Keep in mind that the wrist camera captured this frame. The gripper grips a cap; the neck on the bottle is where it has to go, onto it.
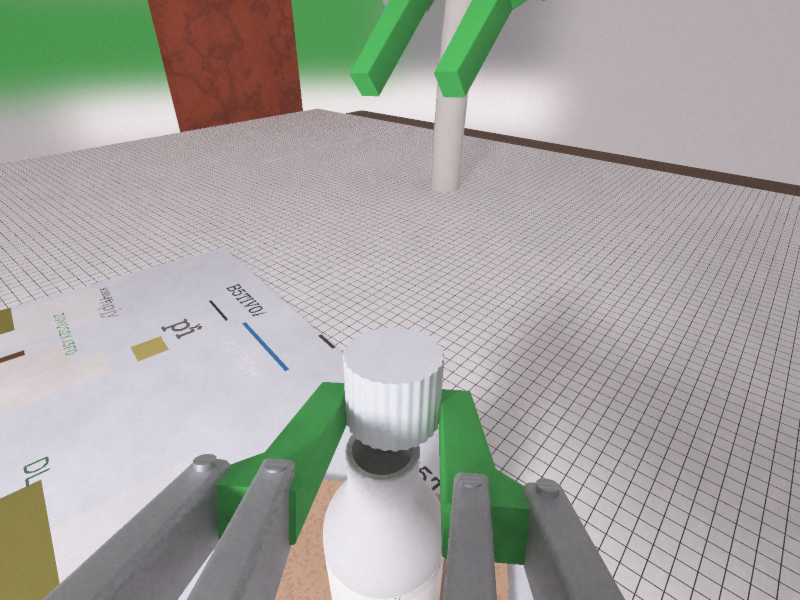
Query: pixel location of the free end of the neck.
[382, 448]

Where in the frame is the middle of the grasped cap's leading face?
[392, 416]

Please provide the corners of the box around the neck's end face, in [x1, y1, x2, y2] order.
[346, 420, 418, 479]

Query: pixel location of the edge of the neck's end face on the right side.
[418, 447]

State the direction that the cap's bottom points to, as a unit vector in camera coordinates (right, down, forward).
[-0.02, 0.89, 0.46]

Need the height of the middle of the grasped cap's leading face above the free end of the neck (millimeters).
10.7 mm

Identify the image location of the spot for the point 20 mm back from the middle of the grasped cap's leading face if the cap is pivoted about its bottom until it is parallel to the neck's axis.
[392, 368]

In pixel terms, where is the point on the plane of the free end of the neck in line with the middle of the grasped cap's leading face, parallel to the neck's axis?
[393, 438]

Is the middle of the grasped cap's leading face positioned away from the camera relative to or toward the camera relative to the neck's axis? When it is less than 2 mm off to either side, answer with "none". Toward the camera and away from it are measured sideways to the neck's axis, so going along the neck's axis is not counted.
away

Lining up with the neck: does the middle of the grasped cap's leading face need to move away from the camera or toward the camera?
toward

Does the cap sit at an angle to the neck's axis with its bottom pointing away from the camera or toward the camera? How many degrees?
toward, 5°

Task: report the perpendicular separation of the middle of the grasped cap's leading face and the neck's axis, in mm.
5.2 mm
